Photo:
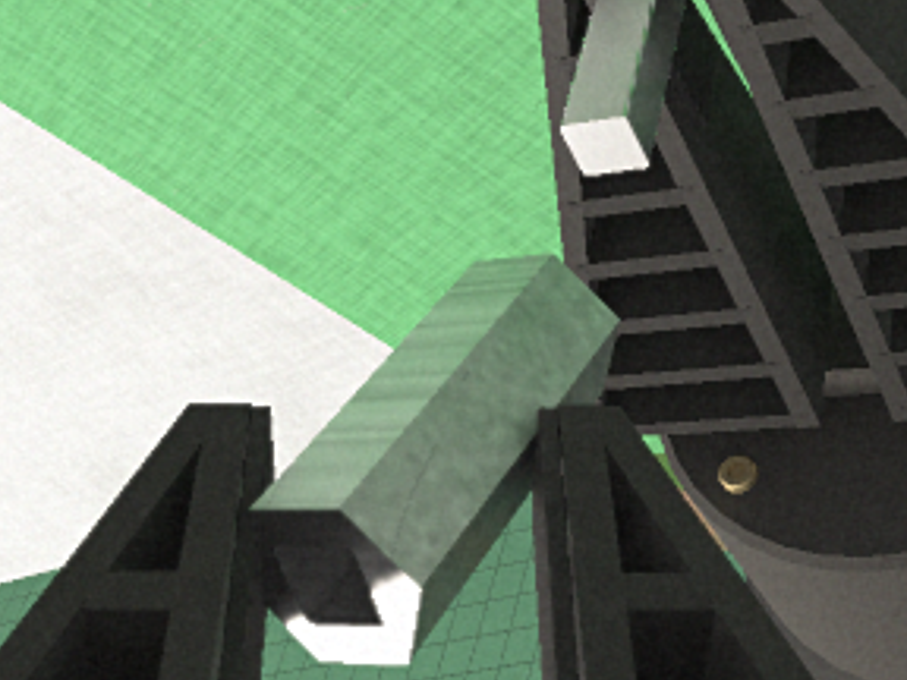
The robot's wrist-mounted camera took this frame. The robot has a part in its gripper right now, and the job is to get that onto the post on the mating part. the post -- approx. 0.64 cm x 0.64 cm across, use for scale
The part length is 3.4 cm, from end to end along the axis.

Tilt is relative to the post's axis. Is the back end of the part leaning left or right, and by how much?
Left, 16°

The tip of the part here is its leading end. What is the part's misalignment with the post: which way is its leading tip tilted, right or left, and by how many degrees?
Right, 16 degrees

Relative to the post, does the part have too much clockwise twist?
No.

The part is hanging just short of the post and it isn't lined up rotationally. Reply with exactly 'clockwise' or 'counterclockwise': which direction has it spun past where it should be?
counterclockwise

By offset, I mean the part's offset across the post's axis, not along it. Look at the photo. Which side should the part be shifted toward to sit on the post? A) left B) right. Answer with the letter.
B

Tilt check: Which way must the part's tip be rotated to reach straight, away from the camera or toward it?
The tip must be rotated 14° toward the camera.

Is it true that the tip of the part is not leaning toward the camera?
Yes

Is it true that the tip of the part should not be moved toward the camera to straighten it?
No
